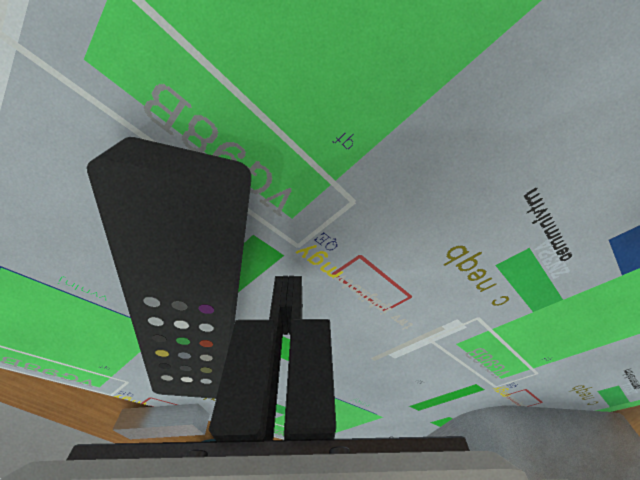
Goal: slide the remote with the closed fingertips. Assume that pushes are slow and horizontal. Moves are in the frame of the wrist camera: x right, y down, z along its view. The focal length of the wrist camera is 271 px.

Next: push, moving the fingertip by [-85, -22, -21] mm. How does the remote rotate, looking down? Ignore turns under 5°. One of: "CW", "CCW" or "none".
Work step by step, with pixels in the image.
The push goes from [289, 290] to [69, 244].
In the image, it goes mostly left.
The center of mass is at [188, 313]. Projected to the push's height, it's at [184, 322].
The push's line passes above the center of mass.
Pushing left, above the center of mass, turns it counterclockwise.
Answer: CCW

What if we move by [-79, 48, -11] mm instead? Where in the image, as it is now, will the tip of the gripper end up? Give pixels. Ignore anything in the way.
[104, 406]

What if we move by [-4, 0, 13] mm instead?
[285, 286]

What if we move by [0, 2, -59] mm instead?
[263, 341]
